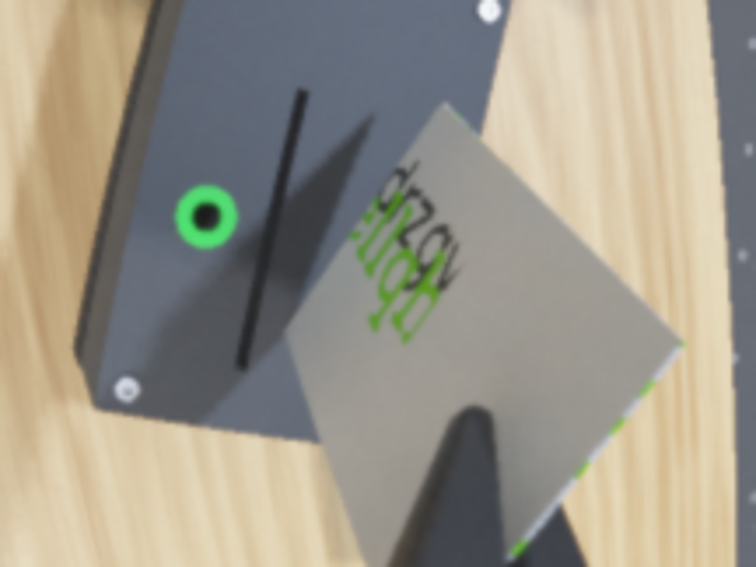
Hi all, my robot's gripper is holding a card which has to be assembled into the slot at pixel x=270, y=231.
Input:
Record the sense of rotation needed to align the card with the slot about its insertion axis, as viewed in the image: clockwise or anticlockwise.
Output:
anticlockwise
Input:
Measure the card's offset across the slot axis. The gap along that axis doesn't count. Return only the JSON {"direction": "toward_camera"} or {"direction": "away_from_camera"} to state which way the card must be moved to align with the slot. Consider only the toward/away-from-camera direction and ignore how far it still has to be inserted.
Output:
{"direction": "toward_camera"}
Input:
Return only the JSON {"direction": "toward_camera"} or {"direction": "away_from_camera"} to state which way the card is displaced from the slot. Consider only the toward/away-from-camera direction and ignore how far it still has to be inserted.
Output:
{"direction": "away_from_camera"}
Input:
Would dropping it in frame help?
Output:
Yes
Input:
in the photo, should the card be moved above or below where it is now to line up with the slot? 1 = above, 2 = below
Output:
2
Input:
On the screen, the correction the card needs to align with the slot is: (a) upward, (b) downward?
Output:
(b) downward
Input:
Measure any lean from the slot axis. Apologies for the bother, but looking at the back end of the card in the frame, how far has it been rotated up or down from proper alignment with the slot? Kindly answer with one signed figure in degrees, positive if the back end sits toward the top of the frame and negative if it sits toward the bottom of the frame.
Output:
-20°
